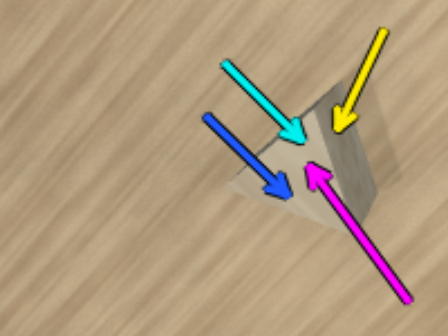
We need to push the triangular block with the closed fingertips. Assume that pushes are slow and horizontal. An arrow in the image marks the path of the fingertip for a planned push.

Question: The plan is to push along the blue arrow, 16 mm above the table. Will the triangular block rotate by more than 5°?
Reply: Yes.
